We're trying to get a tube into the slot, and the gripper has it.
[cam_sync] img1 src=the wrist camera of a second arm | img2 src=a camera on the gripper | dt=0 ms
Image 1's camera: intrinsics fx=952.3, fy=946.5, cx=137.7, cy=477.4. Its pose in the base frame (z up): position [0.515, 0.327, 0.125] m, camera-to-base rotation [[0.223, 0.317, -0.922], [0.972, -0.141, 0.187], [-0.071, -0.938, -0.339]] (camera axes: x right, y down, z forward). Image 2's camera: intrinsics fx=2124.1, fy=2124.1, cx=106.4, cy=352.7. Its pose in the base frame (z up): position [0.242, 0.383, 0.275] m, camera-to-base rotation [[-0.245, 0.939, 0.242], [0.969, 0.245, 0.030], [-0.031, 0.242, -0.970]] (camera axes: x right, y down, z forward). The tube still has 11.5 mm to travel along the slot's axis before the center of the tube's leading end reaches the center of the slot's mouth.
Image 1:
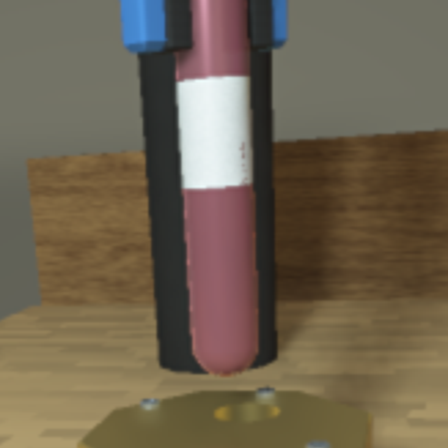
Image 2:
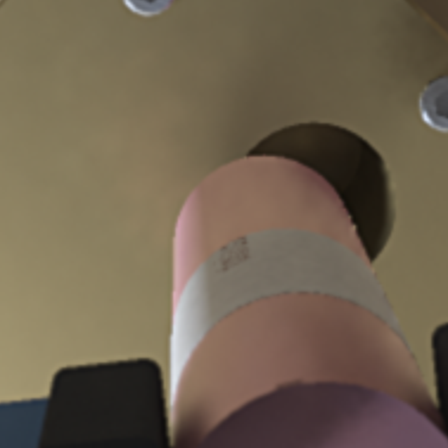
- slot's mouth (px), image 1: [246, 412]
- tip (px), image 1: [226, 375]
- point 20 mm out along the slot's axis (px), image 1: [244, 340]
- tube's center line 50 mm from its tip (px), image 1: [217, 179]
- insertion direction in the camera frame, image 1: [0.07, 0.94, 0.34]
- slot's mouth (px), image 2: [312, 206]
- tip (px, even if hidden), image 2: [260, 229]
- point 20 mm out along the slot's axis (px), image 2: [324, 242]
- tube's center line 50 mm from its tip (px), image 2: [283, 340]
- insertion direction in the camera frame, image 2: [0.03, -0.24, 0.97]
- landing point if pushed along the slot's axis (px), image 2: [255, 209]
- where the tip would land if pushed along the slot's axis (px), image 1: [228, 416]
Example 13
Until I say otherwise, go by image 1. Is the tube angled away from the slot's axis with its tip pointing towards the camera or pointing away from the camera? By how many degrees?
0°
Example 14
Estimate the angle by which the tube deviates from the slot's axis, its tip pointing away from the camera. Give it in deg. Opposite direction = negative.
0
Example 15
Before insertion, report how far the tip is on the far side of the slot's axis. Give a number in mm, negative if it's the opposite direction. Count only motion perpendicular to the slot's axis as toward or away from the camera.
-3.5
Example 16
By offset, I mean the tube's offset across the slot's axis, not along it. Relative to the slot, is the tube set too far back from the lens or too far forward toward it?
Too far forward toward the lens, 3.5 mm.
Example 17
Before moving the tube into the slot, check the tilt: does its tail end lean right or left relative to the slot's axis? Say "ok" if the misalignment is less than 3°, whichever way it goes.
ok
